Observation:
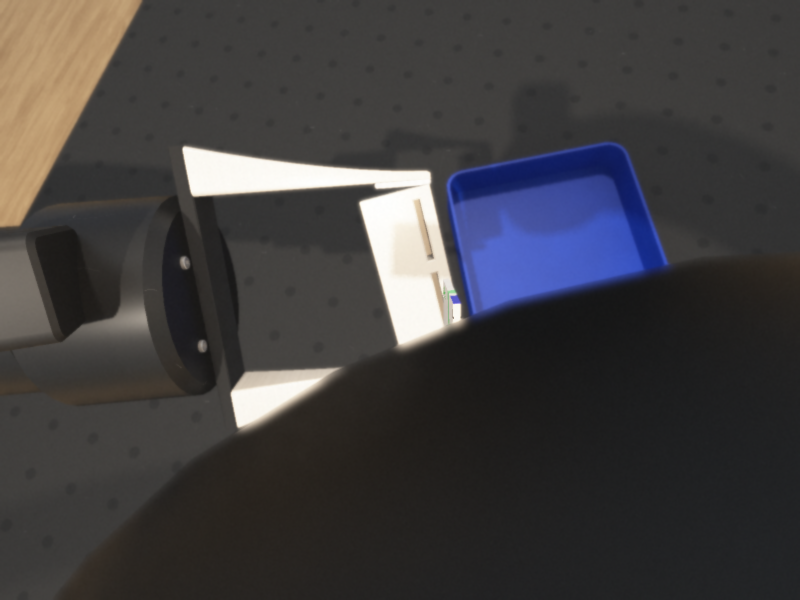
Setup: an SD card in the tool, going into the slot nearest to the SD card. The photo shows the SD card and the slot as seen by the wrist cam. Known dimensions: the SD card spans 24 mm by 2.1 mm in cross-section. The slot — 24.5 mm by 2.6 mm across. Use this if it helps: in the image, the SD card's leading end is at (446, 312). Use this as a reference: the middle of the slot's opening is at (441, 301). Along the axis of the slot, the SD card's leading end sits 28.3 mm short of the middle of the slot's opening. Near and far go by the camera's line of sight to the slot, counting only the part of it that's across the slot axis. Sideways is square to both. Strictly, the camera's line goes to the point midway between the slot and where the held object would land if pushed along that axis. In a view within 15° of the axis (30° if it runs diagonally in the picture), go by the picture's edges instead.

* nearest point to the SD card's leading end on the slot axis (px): (449, 323)
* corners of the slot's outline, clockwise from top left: (431, 274), (437, 272), (450, 327), (444, 329)
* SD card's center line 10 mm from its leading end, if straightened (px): (450, 321)
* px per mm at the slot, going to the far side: 2.3
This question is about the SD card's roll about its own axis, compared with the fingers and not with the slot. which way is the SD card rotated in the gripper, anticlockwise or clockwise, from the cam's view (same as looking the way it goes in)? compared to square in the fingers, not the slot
anticlockwise
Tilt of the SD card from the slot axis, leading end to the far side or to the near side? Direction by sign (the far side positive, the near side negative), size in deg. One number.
1
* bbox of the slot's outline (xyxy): [431, 272, 450, 329]
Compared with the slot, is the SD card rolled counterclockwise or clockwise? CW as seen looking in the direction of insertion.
clockwise
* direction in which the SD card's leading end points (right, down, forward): [0.01, -0.26, 0.96]
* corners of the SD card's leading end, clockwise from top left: (442, 278), (449, 278), (449, 344), (443, 344)
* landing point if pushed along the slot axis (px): (438, 291)
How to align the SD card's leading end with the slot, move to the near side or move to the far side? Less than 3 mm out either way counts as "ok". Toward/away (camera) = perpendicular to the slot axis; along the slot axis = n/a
far side
